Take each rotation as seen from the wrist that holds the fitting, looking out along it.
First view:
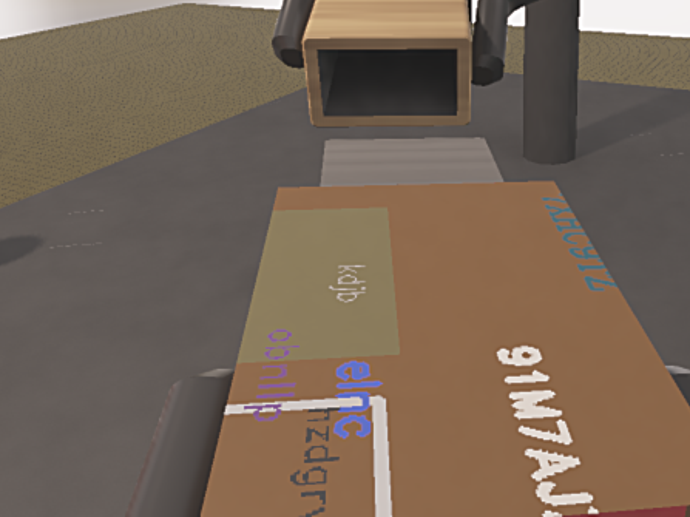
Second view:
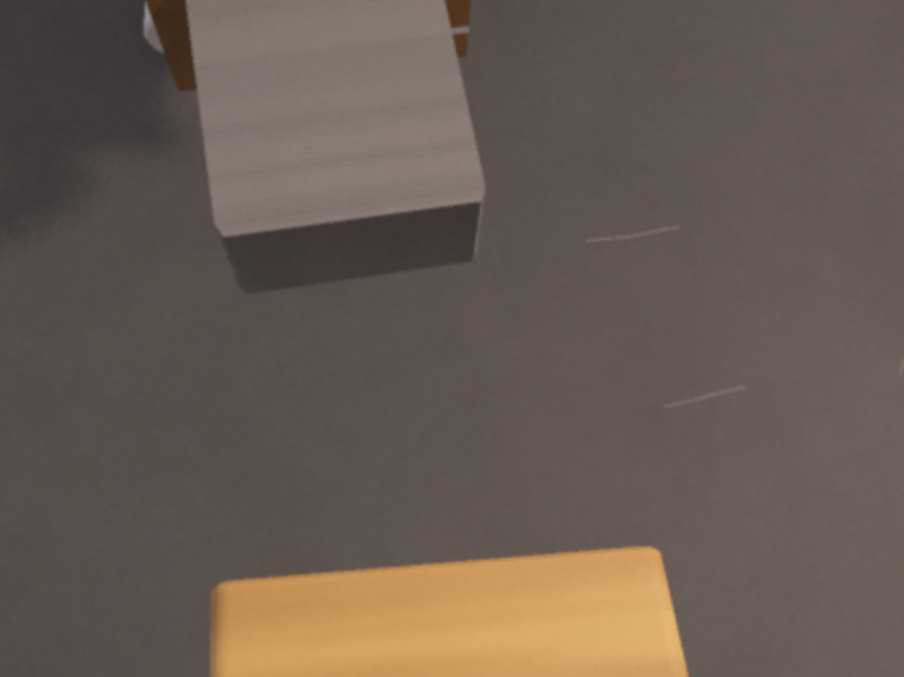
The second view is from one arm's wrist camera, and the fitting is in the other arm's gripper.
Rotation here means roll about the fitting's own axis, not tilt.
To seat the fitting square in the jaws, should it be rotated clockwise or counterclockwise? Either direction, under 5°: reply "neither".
neither
